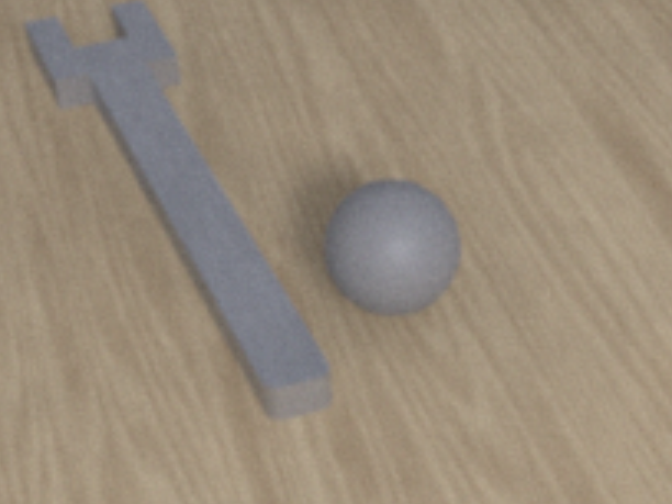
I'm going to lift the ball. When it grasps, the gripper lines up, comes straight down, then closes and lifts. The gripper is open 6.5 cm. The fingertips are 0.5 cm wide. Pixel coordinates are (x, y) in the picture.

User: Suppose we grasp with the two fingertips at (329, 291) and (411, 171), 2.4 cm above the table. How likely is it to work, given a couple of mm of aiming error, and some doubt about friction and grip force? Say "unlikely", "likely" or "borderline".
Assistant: borderline
